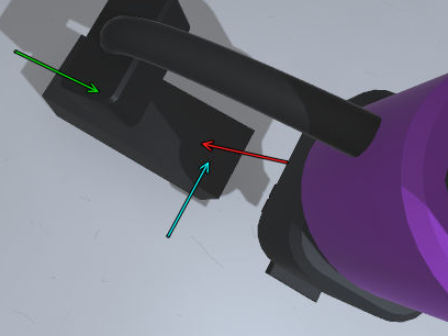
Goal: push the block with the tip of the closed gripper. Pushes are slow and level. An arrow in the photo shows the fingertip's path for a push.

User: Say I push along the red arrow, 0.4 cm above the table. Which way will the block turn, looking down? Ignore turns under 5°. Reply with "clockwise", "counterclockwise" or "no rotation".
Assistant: no rotation
